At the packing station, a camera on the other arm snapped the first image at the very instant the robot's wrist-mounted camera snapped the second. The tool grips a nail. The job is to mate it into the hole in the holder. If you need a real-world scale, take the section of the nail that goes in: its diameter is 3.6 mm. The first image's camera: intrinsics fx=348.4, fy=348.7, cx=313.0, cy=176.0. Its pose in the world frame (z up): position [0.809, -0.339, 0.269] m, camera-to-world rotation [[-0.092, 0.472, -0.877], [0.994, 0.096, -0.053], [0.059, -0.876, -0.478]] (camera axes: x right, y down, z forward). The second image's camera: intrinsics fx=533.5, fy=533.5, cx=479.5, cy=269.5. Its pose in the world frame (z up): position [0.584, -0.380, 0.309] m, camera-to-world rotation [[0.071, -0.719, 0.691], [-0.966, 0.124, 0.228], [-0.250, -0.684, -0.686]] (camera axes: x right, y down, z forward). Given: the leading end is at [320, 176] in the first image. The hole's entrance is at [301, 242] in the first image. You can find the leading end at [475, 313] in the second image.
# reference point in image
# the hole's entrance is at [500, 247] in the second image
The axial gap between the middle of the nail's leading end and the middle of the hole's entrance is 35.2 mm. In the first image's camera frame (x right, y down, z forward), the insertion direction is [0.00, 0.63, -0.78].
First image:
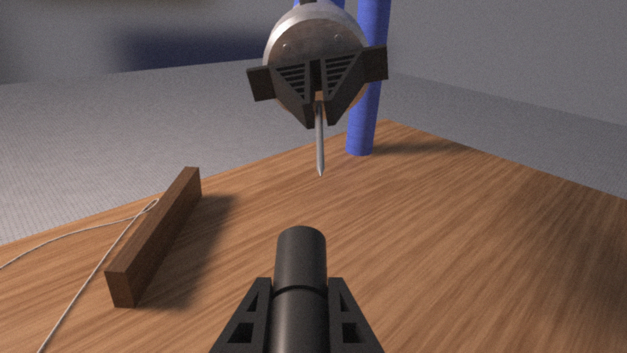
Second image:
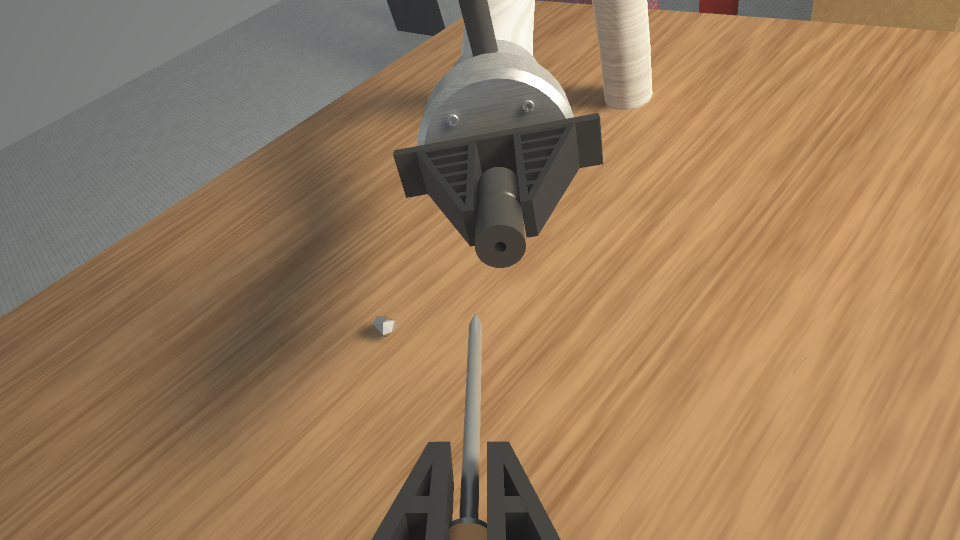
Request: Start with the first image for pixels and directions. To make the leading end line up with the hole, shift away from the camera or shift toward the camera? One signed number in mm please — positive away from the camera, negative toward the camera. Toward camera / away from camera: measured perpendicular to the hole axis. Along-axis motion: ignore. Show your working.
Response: The first image: leading end at [320, 176], hole at [301, 242]
The second image: leading end at [475, 313], hole at [500, 247]
Let g be the gap along the axis, d the offset away from the first image's camera, and s the offset to the right in the first image
s ≈ 7.3 mm
In the first image it looks 27.9 mm out along the axis: 0.76 g - 0.65 d + 0.02 s = 27.9
In the second image it looks 18.5 mm out along the axis: 0.54 g + 0.84 d + 0.13 s = 18.5
Solving: g = 35.1 mm, d = -1.7 mm
Final answer: 1.7

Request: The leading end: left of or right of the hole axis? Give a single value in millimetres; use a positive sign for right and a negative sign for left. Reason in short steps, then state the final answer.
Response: Leading end at [320, 176], hole at [301, 242]
Gap along the axis ≈ 35.2 mm
Pushed straight in, it lands at [322, 239]
Its miss has a component of 20.8 px right
Scale that way ≈ 2.86 px/mm
Offset = 20.8 / 2.86 = 7.3 mm
Final answer: 7.3

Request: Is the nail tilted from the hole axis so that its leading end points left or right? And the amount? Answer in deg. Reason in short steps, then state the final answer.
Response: Leading end at [320, 176]
50 mm back along its center line: [319, 118]
If it were straight, that would be at [319, 118]
The difference has a component of 0.0 px left
At about 1.86 px/mm, that's 0.0 / 1.86 = 0.0 mm
Its rear end leans asin(0.0 / 50) = 0° that way
Final answer: 0°

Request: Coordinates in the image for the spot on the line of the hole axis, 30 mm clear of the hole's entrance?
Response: [303, 186]

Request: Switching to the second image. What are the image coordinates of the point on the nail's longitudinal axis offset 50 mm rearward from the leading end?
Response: [470, 469]

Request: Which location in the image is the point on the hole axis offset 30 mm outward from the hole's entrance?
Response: [502, 302]

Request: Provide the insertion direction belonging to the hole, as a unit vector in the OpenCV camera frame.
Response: [0.02, -0.57, 0.82]

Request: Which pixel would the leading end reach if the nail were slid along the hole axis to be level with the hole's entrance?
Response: [478, 246]

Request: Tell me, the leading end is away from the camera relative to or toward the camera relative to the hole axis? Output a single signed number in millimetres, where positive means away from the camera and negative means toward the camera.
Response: -0.1

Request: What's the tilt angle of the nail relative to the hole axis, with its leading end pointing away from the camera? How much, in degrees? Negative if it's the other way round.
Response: 0
